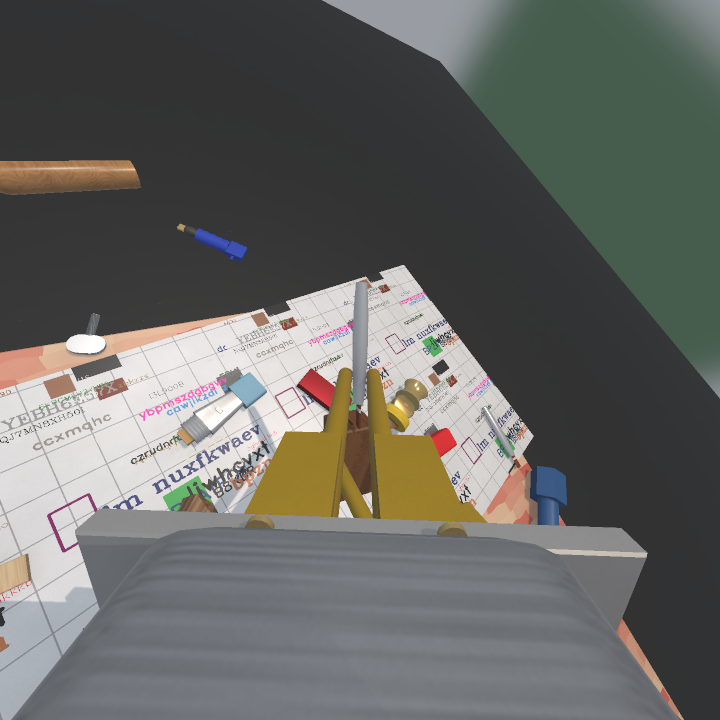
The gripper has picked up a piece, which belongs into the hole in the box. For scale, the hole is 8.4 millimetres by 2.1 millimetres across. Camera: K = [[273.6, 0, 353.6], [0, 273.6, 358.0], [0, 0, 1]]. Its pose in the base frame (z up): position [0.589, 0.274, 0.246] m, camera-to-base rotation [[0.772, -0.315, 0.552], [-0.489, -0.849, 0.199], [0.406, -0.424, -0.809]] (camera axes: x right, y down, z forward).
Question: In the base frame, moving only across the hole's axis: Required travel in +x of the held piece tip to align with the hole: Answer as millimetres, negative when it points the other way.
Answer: +2.7
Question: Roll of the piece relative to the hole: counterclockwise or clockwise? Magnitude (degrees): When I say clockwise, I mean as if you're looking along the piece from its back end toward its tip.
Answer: Unclear from this view: somewhere between 39.0° clockwise and 2.0° counterclockwise. I'd look again from closer, or from another side.
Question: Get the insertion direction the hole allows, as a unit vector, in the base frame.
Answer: [-0.20, -0.74, -0.65]
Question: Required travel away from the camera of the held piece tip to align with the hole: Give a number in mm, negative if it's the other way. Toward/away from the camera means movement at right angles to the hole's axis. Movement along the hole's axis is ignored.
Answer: +10.2
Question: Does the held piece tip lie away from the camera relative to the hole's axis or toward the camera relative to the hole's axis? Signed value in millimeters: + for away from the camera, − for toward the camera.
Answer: -10.2
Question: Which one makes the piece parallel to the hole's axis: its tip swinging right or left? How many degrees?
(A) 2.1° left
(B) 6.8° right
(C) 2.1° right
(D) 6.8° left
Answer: A
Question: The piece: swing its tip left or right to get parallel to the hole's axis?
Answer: Left
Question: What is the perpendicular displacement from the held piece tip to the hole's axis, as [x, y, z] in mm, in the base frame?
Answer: [2.7, 6.9, -8.6]
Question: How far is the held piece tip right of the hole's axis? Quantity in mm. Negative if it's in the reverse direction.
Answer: +5.1
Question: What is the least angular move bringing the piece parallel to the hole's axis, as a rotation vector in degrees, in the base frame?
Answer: [1, 1, -1]
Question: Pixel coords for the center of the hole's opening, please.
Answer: x=350, y=422
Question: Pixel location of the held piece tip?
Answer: x=357, y=426
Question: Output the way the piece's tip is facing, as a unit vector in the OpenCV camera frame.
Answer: [-0.02, 0.96, 0.27]
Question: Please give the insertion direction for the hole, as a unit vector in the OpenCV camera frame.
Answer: [-0.06, 0.96, 0.27]
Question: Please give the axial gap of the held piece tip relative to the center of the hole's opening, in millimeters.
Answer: 2.9 mm
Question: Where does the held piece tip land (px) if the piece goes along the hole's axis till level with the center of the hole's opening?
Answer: x=357, y=430
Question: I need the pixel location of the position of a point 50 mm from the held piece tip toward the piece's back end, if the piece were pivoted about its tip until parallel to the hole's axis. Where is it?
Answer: x=362, y=351
